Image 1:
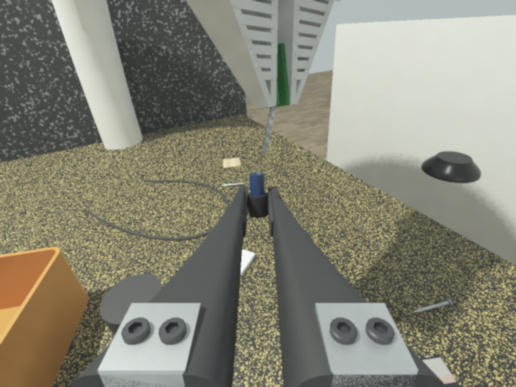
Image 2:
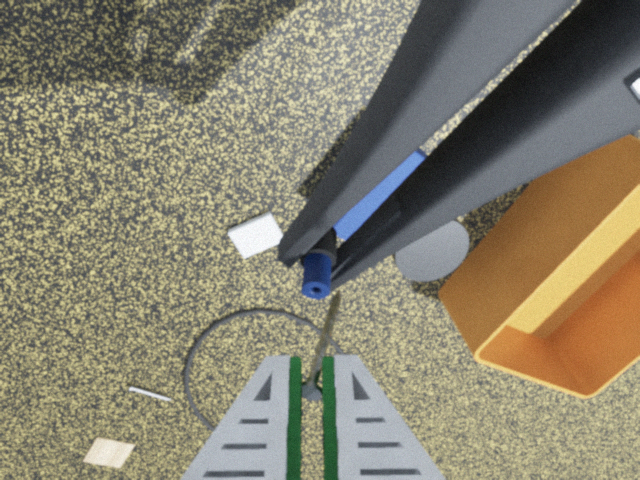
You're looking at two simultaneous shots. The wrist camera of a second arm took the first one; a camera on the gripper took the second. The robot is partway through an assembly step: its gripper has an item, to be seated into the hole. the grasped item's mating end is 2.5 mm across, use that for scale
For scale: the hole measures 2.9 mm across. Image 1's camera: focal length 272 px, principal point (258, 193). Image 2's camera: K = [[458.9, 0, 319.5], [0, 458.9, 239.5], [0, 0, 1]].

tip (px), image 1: (263, 159)
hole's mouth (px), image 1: (256, 174)
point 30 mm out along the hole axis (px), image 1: (253, 118)
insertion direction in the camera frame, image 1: [0.05, 0.97, 0.25]
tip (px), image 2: (339, 290)
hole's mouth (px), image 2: (315, 290)
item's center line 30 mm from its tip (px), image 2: (310, 388)
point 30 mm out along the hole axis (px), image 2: (309, 385)
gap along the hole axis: 10.1 mm
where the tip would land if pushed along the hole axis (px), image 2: (340, 260)
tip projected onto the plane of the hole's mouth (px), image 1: (264, 179)
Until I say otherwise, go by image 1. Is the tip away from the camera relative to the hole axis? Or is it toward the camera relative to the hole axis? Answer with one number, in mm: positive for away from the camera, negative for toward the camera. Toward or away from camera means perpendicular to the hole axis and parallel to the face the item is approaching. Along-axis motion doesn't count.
-15.1
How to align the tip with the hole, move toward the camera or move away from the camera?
away
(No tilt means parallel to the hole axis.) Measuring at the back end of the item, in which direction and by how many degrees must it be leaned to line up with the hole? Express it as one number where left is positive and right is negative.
+13°
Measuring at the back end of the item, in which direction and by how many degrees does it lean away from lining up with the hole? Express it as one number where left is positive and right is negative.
-13°
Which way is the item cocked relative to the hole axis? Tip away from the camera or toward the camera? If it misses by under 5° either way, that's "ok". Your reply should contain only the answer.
ok
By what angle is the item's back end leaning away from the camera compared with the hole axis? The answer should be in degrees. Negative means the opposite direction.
+2
